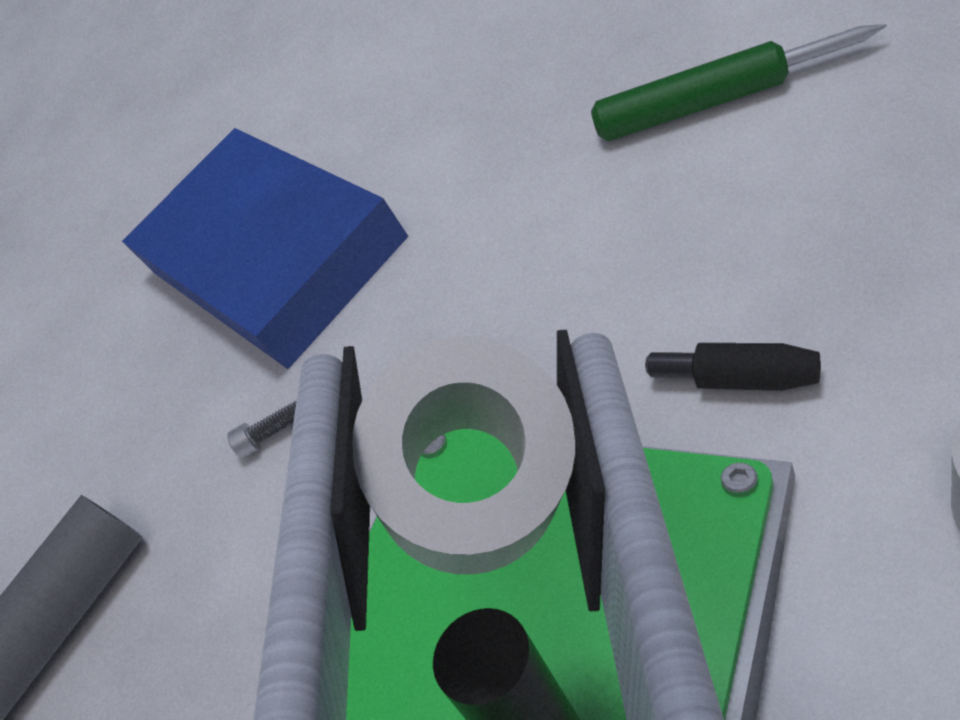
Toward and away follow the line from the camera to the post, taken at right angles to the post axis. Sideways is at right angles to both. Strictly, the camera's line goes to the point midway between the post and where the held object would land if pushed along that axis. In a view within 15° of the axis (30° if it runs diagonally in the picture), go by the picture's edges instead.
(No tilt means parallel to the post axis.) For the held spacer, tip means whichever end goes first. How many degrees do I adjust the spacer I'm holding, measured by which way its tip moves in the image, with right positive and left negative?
3°
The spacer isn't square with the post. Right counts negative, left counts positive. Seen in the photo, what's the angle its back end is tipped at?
-3°
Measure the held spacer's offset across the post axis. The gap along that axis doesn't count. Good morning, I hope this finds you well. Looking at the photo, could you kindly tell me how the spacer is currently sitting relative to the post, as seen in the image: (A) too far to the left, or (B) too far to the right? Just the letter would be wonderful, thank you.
B
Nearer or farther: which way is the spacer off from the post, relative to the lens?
Farther
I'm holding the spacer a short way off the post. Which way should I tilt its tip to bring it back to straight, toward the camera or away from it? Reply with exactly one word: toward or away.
toward
